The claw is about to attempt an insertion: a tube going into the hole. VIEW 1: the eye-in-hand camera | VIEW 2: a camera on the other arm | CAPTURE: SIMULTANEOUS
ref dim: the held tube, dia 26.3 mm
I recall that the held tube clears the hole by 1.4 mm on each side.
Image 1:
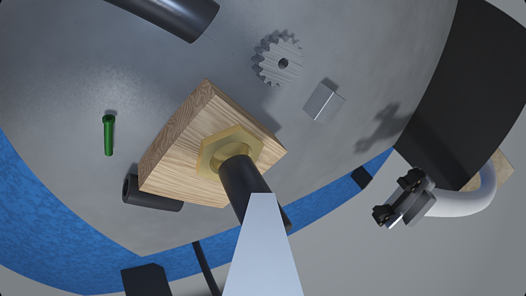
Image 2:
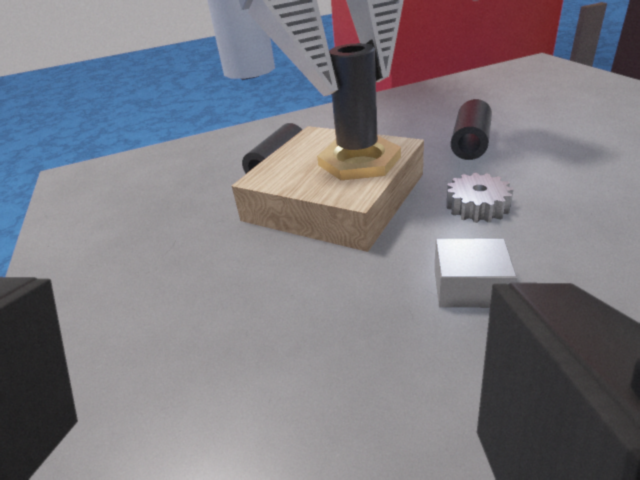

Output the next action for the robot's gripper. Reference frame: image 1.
It's lined up and straight, so push it straight in.
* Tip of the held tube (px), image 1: (235, 168)
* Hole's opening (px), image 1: (231, 159)
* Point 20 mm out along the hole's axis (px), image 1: (242, 180)
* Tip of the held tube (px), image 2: (356, 140)
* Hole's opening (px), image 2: (358, 151)
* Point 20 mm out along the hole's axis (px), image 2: (357, 121)
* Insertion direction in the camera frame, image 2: [0.11, 0.80, 0.59]
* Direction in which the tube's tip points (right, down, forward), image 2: [0.11, 0.80, 0.59]
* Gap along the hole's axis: 7.5 mm
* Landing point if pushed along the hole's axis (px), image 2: (357, 151)
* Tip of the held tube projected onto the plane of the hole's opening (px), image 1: (231, 160)
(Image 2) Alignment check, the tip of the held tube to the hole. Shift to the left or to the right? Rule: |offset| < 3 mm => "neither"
neither
